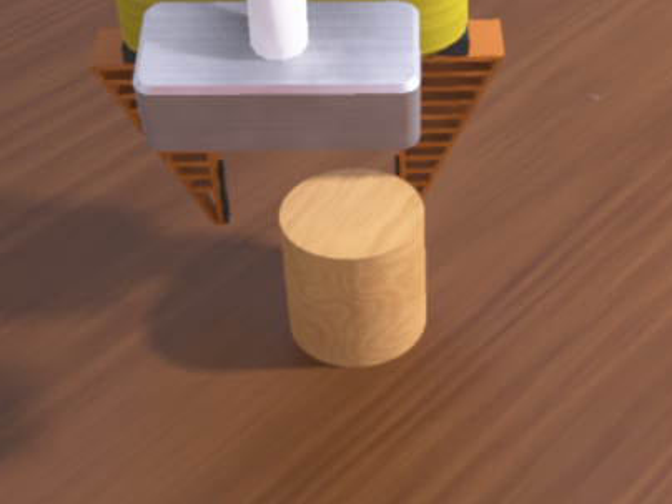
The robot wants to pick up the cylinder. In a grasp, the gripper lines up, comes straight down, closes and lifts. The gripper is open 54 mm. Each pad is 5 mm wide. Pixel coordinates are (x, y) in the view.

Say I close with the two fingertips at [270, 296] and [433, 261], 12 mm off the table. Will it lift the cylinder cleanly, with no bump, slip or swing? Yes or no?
Yes
